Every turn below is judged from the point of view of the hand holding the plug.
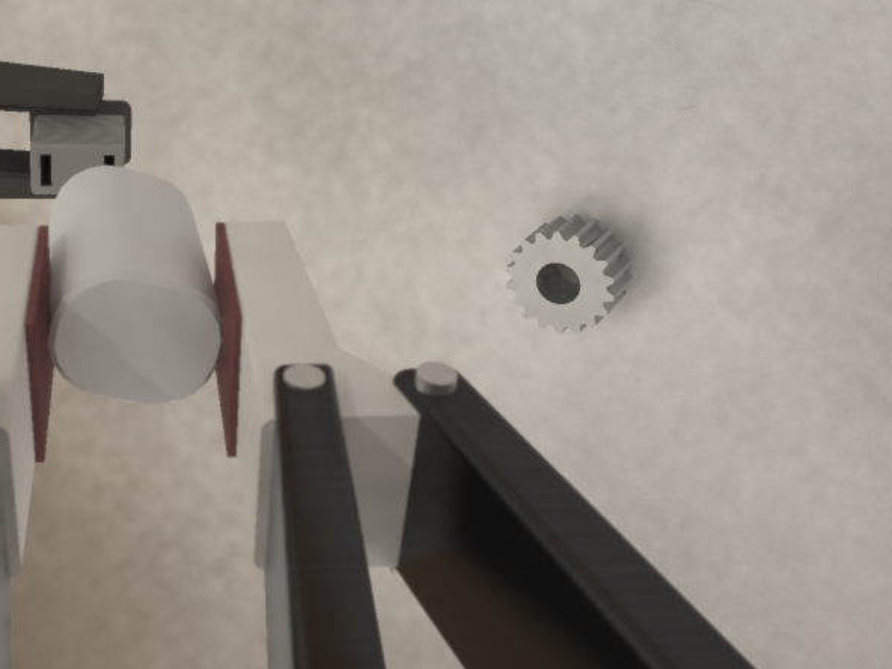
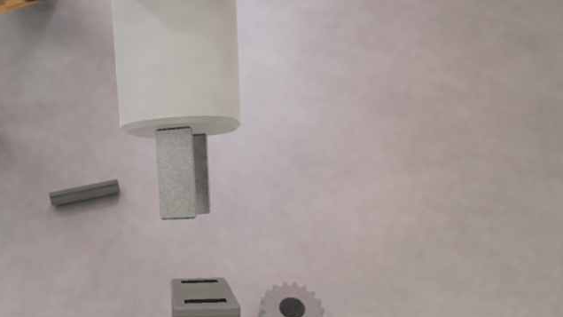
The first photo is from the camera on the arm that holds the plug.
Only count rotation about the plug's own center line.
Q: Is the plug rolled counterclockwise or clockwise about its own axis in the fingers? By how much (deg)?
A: 18° clockwise
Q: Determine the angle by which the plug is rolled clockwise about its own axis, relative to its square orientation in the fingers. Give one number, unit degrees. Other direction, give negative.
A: 18
